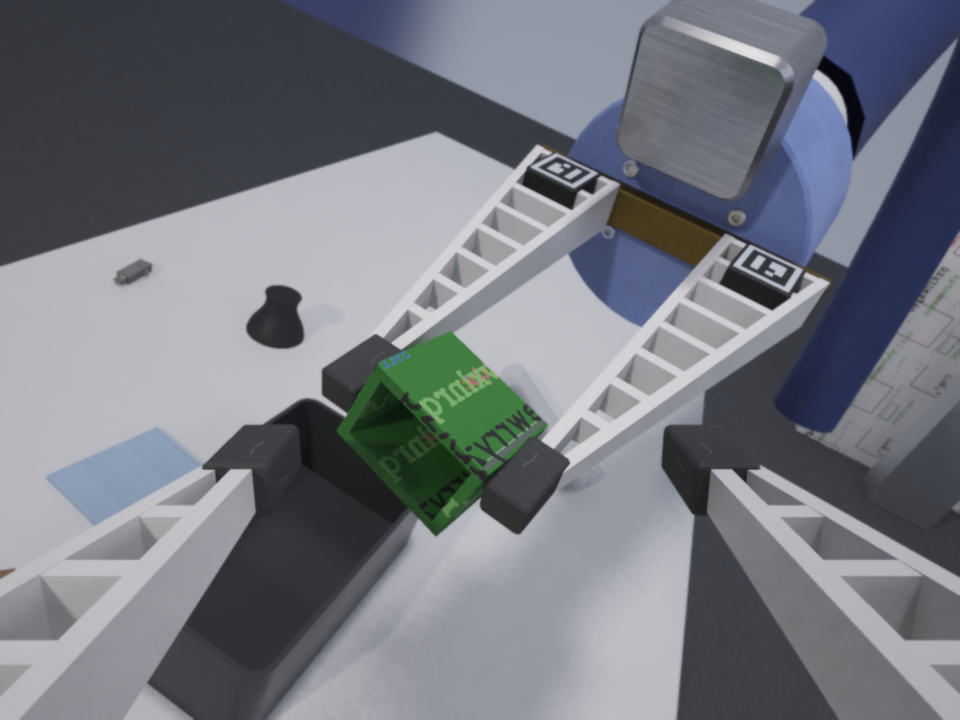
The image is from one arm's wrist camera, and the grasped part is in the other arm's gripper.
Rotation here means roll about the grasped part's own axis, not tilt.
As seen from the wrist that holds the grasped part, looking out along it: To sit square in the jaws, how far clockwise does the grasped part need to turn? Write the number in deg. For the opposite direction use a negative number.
14

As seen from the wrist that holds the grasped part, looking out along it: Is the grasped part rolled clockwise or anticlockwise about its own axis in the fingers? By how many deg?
anticlockwise, 14 deg

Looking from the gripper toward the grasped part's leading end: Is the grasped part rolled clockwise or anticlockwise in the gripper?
anticlockwise

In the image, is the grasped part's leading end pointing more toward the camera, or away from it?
toward

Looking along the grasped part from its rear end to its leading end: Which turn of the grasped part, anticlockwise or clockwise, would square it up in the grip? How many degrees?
clockwise, 14 deg
